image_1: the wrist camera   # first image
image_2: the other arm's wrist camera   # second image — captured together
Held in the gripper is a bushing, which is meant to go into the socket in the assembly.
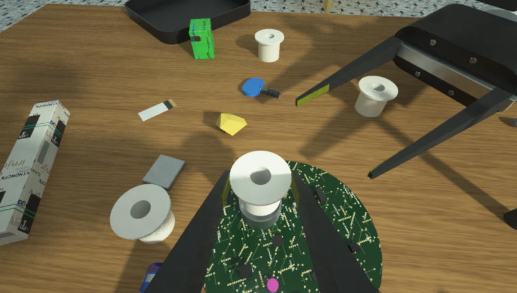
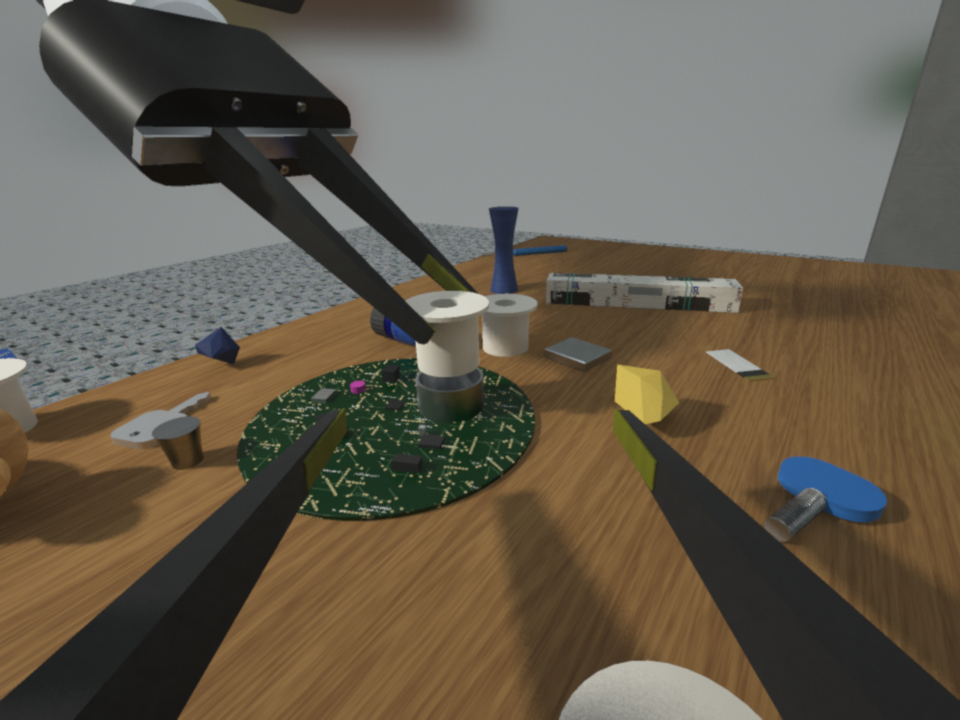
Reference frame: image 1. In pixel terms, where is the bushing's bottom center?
(260,196)

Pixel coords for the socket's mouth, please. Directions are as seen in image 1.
(260,200)

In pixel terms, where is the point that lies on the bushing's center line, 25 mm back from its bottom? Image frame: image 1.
(260,178)

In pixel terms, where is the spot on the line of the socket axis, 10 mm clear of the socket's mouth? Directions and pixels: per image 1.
(260,194)

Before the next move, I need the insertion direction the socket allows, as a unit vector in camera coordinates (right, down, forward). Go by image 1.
[0.00, 0.62, 0.79]

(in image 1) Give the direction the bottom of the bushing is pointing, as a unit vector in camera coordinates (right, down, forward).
[0.00, 0.62, 0.78]

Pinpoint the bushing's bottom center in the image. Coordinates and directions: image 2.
(448,363)

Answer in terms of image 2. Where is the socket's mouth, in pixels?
(449,376)

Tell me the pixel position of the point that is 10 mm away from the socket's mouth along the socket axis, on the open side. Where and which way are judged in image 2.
(448,356)

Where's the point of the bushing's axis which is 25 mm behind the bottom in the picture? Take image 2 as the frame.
(445,310)

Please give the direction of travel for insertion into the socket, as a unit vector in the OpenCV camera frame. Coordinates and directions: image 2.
[0.03, 0.91, 0.41]

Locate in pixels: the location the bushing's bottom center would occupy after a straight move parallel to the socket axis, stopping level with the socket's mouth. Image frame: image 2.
(449,376)

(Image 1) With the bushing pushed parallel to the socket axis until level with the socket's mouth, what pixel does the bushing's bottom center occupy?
(260,200)
